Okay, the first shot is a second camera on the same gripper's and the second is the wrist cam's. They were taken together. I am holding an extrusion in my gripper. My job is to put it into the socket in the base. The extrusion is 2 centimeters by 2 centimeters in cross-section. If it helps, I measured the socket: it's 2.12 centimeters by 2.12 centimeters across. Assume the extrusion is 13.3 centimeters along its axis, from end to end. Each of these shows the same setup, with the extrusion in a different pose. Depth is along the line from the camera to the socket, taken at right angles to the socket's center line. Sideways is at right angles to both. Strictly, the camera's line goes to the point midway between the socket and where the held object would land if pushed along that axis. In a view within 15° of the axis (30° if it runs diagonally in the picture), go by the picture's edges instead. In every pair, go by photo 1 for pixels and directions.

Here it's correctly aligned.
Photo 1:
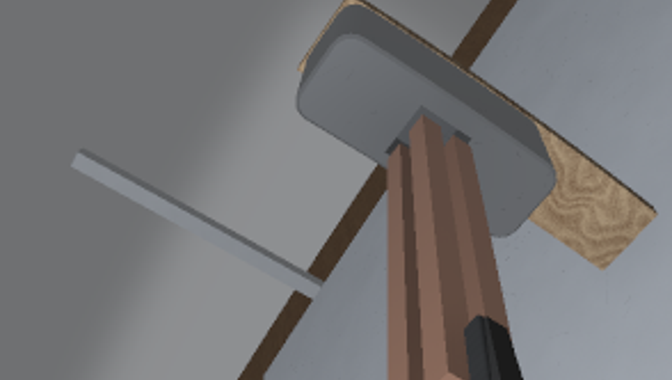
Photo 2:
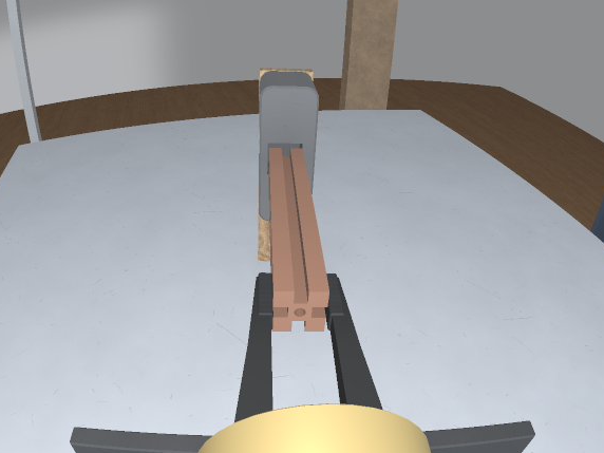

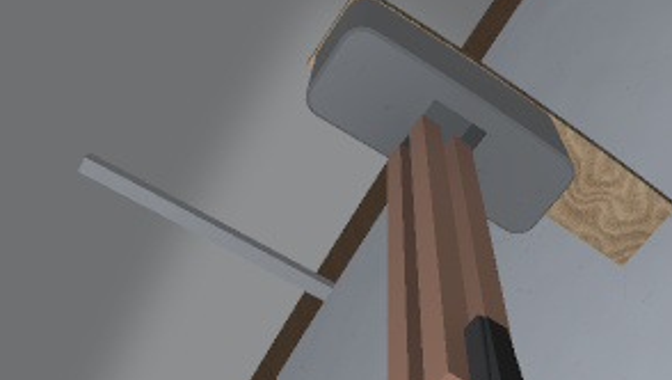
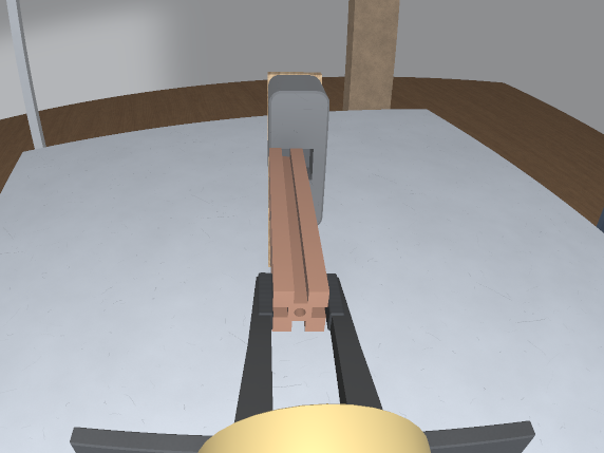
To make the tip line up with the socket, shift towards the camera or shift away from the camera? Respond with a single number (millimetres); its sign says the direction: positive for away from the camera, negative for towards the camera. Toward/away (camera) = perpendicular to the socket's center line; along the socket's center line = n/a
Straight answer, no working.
-3.9
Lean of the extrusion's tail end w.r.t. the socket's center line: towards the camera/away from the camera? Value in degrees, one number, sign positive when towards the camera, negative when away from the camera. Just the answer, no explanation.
0
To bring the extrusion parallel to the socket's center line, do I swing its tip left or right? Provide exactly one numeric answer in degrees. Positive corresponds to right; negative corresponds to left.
0
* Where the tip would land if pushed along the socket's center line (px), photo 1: (429, 152)

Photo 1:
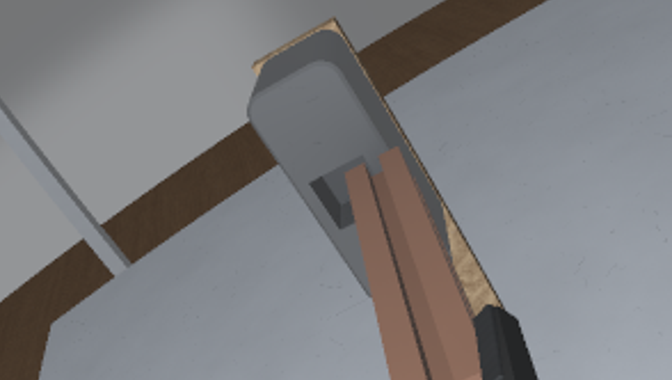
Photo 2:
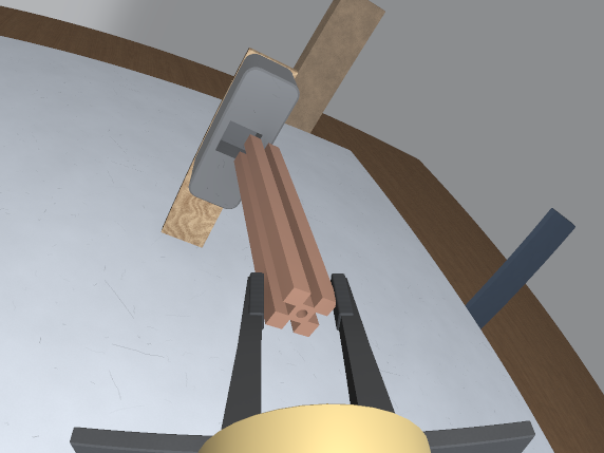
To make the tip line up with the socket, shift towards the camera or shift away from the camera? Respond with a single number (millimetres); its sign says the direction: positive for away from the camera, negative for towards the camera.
+4.9
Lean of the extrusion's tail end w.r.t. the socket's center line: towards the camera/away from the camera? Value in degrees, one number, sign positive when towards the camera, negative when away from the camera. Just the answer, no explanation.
+4
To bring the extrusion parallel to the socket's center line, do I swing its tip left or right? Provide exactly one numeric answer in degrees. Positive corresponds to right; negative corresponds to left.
+5
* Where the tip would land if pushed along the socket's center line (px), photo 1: (383, 179)

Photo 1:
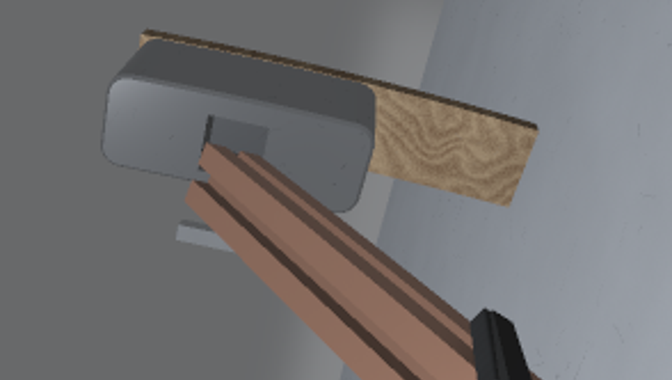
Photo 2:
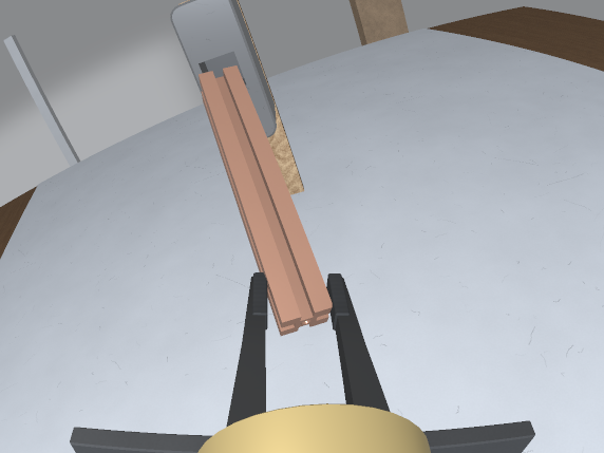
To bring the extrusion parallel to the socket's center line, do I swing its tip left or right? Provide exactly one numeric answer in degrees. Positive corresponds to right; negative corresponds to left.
+31
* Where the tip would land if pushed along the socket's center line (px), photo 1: (233, 149)

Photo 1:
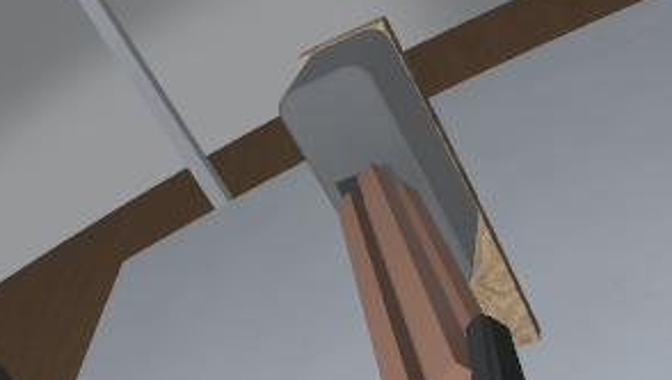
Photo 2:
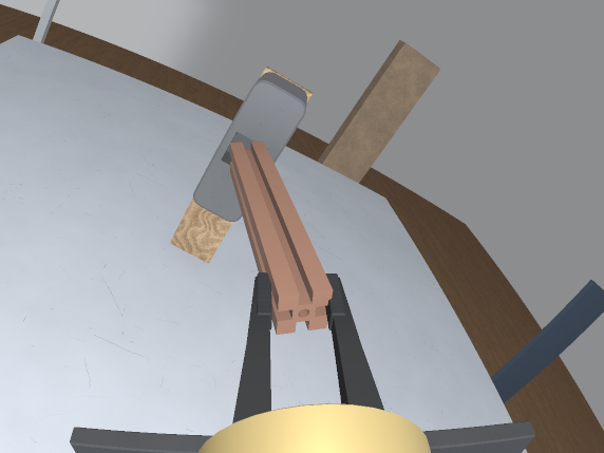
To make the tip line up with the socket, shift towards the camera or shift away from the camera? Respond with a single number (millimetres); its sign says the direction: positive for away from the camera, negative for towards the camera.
+2.0
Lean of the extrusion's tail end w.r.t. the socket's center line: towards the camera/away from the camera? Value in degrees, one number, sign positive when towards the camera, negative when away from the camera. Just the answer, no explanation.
+14
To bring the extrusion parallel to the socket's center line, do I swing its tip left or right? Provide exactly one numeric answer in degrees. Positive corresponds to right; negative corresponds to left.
+13
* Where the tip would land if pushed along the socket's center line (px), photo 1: (379, 193)
